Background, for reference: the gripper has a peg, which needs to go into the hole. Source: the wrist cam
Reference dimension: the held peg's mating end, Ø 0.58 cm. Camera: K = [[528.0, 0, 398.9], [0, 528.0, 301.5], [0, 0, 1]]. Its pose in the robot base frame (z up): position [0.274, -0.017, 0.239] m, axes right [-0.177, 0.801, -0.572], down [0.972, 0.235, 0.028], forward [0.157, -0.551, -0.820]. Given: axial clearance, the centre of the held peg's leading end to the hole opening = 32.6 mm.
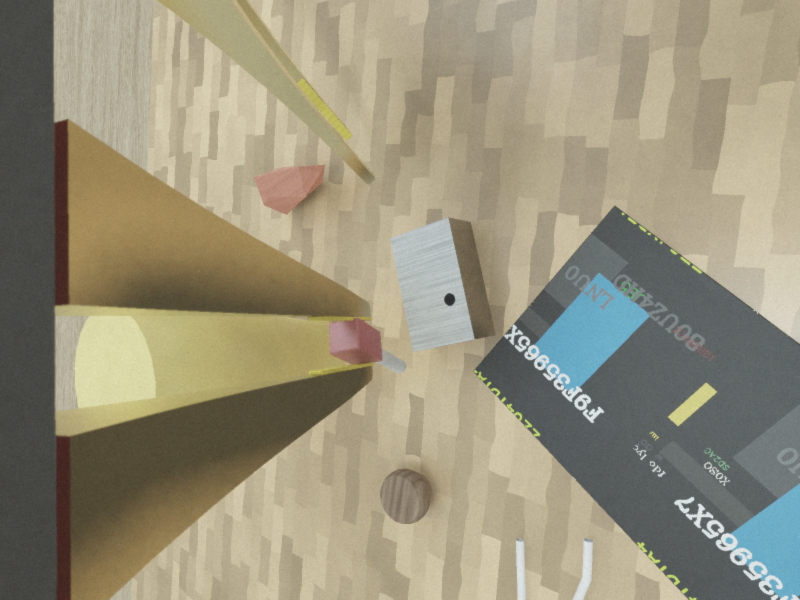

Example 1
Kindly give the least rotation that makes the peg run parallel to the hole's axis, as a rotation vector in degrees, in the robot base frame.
[8, 22, 0]
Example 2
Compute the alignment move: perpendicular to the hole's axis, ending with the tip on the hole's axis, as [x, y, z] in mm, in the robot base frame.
[-28.6, -0.7, 0.0]
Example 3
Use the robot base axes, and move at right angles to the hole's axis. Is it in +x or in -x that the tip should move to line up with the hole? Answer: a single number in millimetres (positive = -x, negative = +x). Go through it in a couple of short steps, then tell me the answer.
Move down in the image ≈ -26.8 mm, along [0.93, 0.38, 0.00]
Move away from the camera ≈ -10.1 mm, along [0.38, -0.93, 0.00]
x: -26.8 × 0.93 + -10.1 × 0.38 = -28.8 mm
Answer: +28.8
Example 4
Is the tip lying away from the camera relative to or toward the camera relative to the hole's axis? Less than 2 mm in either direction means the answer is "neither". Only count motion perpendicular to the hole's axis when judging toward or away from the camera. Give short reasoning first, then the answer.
Tip at [400, 367], hole at [449, 299]
Gap along the axis ≈ 32.6 mm
Pushed straight in, it lands at [439, 358]
Its miss has a component of 18.5 px away from the camera
Scale that way ≈ 1.83 px/mm
Offset = 18.5 / 1.83 = 10.1 mm
Answer: away
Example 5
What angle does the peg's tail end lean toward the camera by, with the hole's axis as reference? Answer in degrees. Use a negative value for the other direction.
+16
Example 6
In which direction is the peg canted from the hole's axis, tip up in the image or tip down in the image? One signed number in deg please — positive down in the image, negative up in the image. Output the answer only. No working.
+17
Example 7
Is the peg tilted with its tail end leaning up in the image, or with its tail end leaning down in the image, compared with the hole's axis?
up
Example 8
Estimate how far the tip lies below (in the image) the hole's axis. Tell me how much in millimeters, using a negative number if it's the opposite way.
+26.8
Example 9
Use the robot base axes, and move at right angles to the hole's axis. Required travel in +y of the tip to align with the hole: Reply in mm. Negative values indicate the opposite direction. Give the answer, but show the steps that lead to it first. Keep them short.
Move down in the image ≈ -26.8 mm, along [0.93, 0.38, 0.00]
Move away from the camera ≈ -10.1 mm, along [0.38, -0.93, 0.00]
y: -26.8 × 0.38 + -10.1 × -0.93 = -0.8 mm
Answer: -0.8
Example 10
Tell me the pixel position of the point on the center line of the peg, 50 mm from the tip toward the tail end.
[348, 338]
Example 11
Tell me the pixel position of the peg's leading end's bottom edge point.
[400, 372]
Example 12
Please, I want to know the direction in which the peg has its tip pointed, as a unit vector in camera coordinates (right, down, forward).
[0.36, 0.31, 0.88]
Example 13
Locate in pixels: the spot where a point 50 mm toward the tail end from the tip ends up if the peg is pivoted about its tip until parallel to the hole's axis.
[318, 385]
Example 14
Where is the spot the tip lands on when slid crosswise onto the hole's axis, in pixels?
[411, 301]
